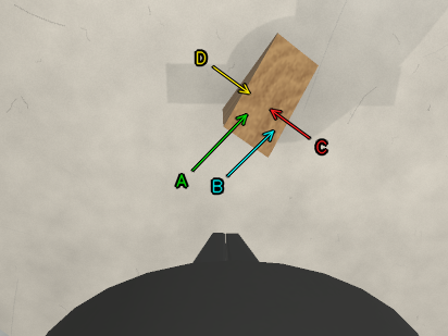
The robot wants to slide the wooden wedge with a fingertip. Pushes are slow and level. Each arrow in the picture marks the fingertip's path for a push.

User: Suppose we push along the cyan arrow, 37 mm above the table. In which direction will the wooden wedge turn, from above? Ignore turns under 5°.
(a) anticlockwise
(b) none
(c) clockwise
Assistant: a
